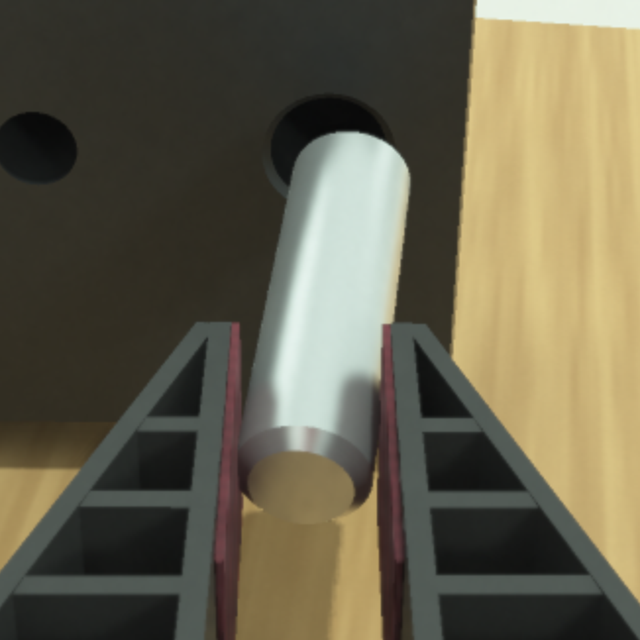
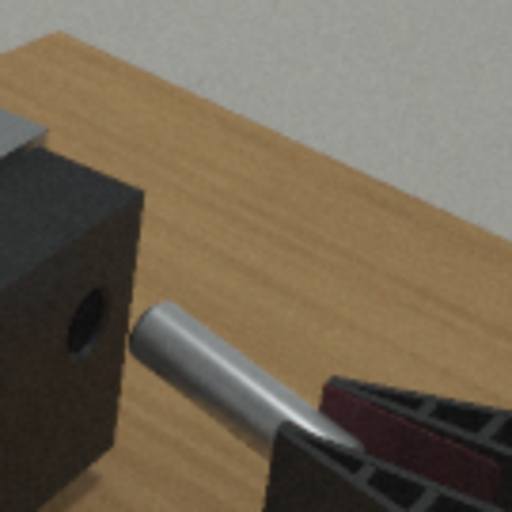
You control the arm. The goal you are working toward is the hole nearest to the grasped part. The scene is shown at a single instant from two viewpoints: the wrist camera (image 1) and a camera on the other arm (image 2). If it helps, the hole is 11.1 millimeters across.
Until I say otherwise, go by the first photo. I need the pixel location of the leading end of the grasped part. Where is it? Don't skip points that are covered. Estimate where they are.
(352, 170)
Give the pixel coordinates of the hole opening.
(328, 154)
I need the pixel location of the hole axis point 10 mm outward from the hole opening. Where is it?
(329, 205)
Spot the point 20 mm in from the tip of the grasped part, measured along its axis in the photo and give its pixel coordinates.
(328, 319)
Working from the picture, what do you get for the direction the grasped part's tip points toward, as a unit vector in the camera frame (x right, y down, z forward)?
[0.09, -0.65, 0.75]
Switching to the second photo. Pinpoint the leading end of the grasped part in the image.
(146, 324)
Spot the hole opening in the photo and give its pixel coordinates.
(89, 323)
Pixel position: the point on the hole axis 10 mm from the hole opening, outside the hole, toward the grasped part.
(142, 349)
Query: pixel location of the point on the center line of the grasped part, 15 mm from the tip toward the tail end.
(221, 381)
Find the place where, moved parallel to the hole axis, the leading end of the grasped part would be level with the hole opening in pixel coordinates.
(98, 301)
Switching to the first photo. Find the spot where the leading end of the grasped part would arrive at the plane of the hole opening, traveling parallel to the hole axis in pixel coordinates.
(351, 125)
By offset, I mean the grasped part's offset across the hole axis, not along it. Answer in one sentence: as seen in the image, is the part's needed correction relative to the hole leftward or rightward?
Its needed correction is leftward.
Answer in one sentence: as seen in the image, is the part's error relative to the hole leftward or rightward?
Its error is rightward.
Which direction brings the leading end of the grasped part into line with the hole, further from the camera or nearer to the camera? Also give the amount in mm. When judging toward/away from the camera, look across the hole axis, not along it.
2.9 mm further
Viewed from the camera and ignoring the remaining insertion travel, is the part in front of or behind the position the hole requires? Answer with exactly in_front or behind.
in_front
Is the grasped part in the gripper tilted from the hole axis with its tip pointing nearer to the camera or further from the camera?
nearer
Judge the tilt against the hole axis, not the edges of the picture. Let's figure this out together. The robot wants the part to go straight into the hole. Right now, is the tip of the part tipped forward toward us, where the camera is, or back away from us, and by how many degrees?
Forward toward us, 9 degrees.
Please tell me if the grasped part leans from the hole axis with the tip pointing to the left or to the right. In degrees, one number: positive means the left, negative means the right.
-7
